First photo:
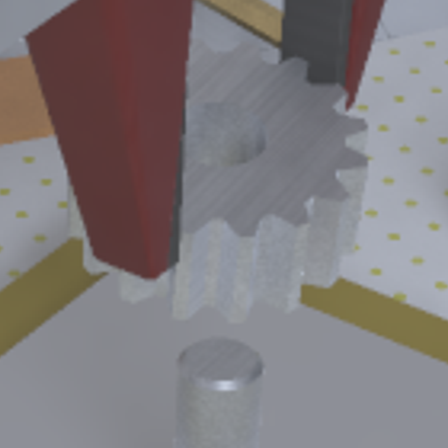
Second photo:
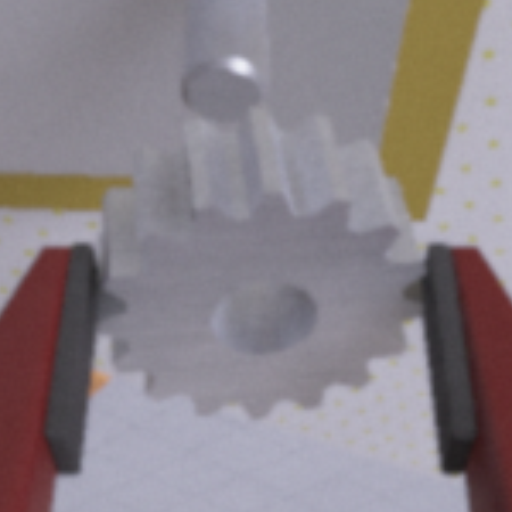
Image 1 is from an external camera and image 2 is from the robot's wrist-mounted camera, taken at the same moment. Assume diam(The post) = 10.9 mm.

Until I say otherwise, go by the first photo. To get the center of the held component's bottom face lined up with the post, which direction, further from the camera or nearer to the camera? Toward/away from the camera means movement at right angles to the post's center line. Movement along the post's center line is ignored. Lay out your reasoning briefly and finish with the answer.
The first photo: leading end at (211, 220), post at (220, 359)
The second photo: leading end at (251, 233), post at (224, 96)
Let g be the gap along the axis, d the offset away from the first photo's camera, and s the offset to the right in the first photo
s ≈ -1.8 mm
In the first photo it looks 16.3 mm out along the axis: 0.8 g + 0.6 d = 16.3
In the second photo it looks 3.5 mm across the axis (right is positive): -0.84 d - 0.55 s = 3.5
Solving: g = 22.6 mm, d = -3.0 mm
Final answer: Further

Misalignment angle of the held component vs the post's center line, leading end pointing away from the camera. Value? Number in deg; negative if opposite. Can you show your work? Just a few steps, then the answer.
Leading end at (211, 220)
10 mm back along its center line: (217, 155)
If it were straight, that would be at (214, 147)
The difference has a component of 7.1 px nearer to the camera
At about 4.59 px/mm, that's 7.1 / 4.59 = 1.5 mm
Its tail end leans asin(1.5 / 10) = 9° that way, so its leading end points further from the camera
Final answer: 9
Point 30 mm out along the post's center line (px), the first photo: (229, 153)
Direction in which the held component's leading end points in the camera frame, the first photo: [-0.05, 0.63, 0.78]
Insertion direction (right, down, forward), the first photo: [-0.02, 0.74, 0.67]
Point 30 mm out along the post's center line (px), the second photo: (218, 285)
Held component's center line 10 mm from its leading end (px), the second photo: (261, 297)
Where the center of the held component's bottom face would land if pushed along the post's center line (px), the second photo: (252, 96)
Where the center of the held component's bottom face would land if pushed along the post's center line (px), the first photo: (205, 373)
